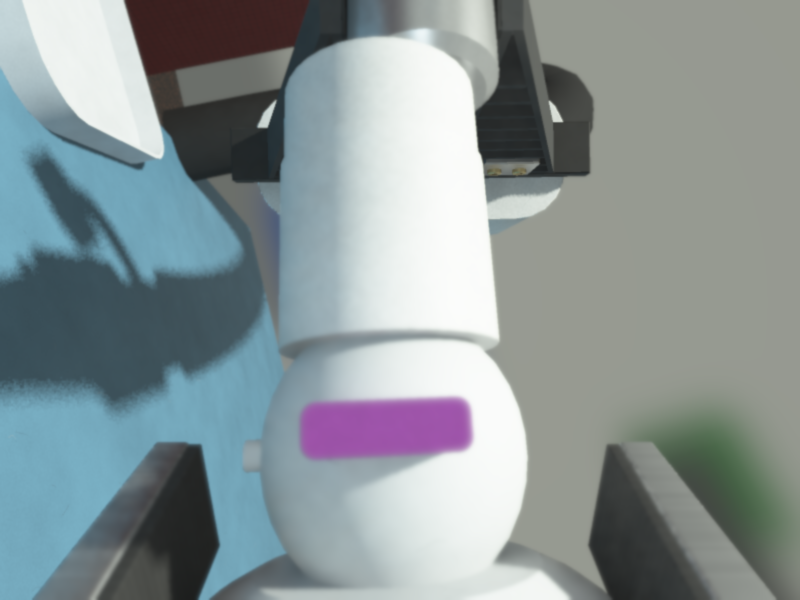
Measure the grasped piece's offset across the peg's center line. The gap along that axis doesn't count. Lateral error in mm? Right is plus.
-7.1 mm

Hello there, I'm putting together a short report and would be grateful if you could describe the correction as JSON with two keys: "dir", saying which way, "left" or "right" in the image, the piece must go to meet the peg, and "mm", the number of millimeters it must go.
{"dir": "right", "mm": 7.1}

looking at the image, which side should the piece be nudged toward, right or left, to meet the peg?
right

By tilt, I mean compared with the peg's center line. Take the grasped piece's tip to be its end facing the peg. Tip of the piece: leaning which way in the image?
Left

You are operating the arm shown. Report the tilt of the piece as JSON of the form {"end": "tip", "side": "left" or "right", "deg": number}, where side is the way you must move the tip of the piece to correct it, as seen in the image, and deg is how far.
{"end": "tip", "side": "right", "deg": 2}

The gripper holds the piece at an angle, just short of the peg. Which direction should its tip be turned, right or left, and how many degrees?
Right, 2 degrees
